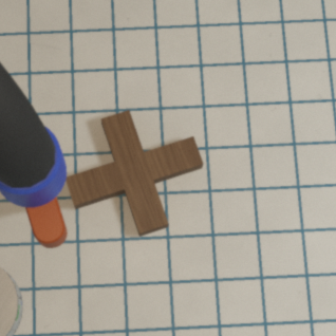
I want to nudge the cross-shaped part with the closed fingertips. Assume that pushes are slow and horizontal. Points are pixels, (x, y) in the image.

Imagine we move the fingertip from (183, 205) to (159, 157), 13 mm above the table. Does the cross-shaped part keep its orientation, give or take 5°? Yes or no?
No

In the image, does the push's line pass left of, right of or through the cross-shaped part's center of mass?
Right of it

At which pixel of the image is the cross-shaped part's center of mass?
(134, 172)

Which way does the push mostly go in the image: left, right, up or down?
up
